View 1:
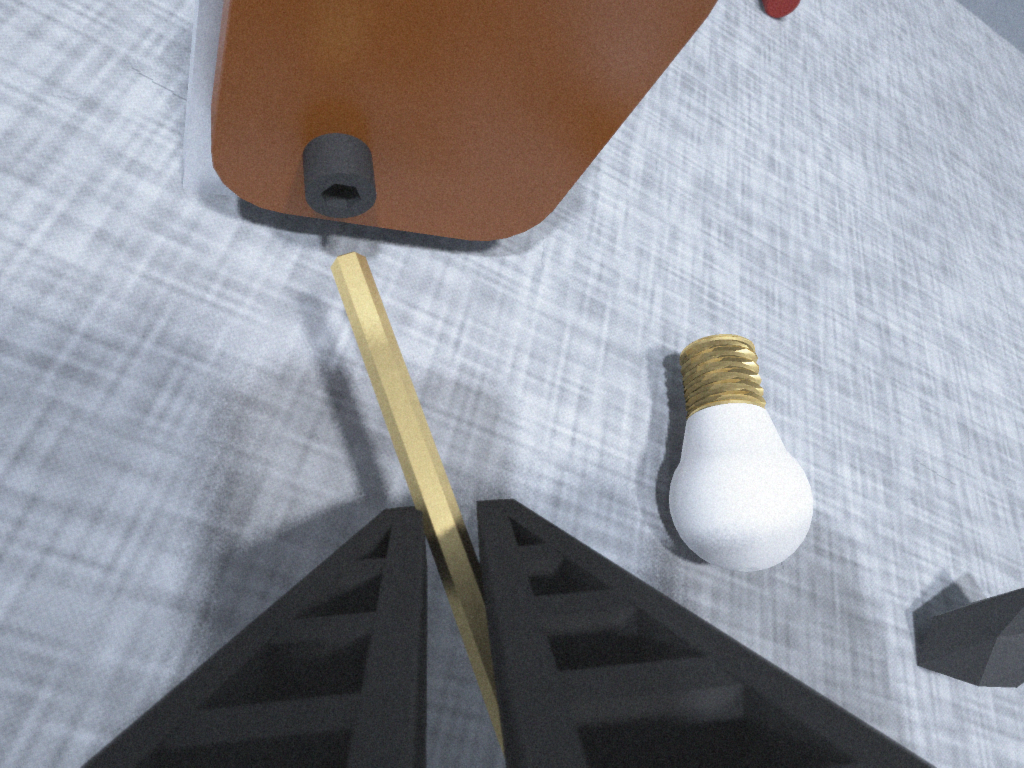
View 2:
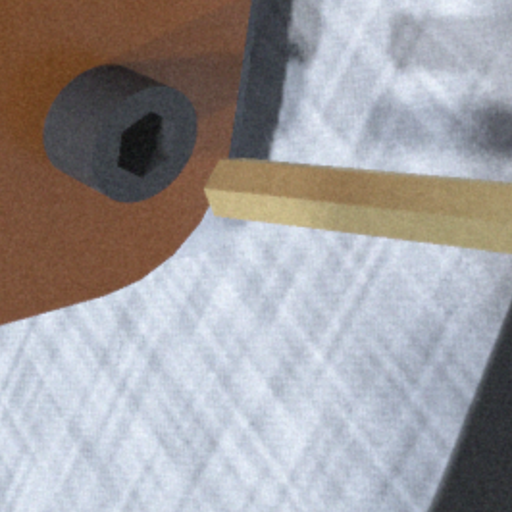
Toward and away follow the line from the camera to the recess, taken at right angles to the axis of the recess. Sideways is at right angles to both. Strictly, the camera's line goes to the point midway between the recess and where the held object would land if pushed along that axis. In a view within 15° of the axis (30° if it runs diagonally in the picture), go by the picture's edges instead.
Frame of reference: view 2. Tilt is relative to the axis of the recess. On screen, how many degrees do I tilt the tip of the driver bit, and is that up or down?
12.4°, up
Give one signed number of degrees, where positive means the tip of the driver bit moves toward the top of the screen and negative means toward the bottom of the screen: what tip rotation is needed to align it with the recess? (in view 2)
12.4
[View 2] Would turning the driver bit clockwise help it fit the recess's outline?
Yes.
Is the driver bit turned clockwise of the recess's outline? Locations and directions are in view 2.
No.
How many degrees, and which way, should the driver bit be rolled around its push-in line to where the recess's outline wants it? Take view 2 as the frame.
22.5° clockwise.
